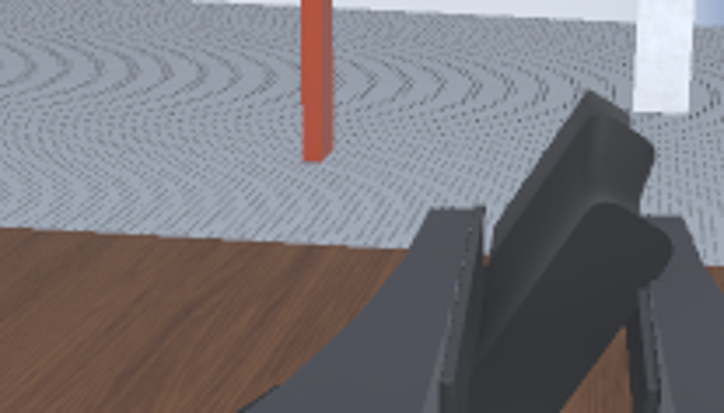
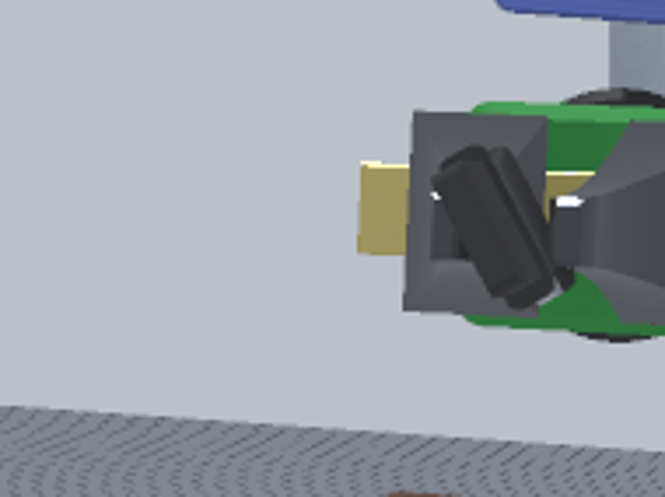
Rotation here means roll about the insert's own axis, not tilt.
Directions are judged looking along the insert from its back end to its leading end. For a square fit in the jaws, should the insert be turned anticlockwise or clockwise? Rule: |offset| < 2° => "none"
anticlockwise
